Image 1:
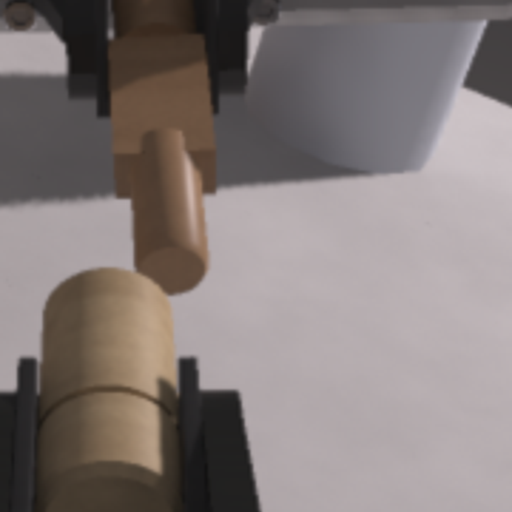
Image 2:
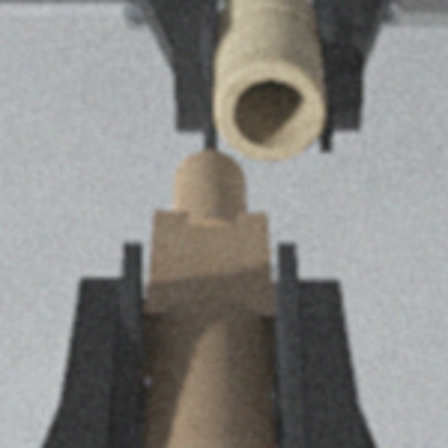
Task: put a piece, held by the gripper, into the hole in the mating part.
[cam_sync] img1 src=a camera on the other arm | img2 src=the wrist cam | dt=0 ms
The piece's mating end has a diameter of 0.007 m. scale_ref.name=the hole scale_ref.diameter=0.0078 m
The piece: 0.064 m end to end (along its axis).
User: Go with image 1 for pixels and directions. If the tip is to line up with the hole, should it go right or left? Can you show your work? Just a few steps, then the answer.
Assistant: Tip at (172, 271), hole at (107, 315)
Gap along the axis ≈ 9.4 mm
Pushed straight in, it lands at (176, 337)
Its miss has a component of 68.1 px right
Scale that way ≈ 11.42 px/mm
Offset = 68.1 / 11.42 = 6.0 mm
Final answer: Left

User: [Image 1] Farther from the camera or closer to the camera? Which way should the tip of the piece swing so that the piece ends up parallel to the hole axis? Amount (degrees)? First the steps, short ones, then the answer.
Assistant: Tip at (172, 271)
30 mm back along its center line: (158, 79)
If it were straight, that would be at (162, 99)
The difference has a component of 20.6 px closer to the camera
At about 7.9 px/mm, that's 20.6 / 7.9 = 2.6 mm
Its back end leans asin(2.6 / 30) = 5° that way, so its tip points farther from the camera
Final answer: 5° closer

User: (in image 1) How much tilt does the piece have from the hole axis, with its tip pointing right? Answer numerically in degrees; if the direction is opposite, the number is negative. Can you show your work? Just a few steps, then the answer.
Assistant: Tip at (172, 271)
30 mm back along its center line: (158, 79)
If it were straight, that would be at (162, 99)
The difference has a component of 3.6 px left
At about 9.28 px/mm, that's 3.6 / 9.28 = 0.4 mm
Its back end leans asin(0.4 / 30) = 1° that way, so its tip points right
Final answer: 1

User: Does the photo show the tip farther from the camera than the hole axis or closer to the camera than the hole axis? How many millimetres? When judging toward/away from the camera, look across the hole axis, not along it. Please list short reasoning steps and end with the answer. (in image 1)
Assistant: Image 1: tip at (172, 271), hole at (107, 315)
Image 2: tip at (209, 179), hole at (270, 113)
Let g be the gap along the axis, d the offset away from image 1's camera, and s the offset to the right in image 1
s ≈ 6.0 mm
In image 1 it looks 4.1 mm out along the axis: 0.64 g - 0.77 d + 0.03 s = 4.1
In image 2 it looks 6.1 mm out along the axis: 0.43 g + 0.9 d - 0.07 s = 6.1
Solving: g = 9.4 mm, d = 2.7 mm
Final answer: 2.7 mm farther
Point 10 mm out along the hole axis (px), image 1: (107, 245)
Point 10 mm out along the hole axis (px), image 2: (272, 158)
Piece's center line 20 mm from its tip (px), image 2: (209, 270)
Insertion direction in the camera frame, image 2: [0.02, -0.45, 0.90]
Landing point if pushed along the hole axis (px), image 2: (211, 136)

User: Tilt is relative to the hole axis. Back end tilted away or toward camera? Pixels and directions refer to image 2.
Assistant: toward
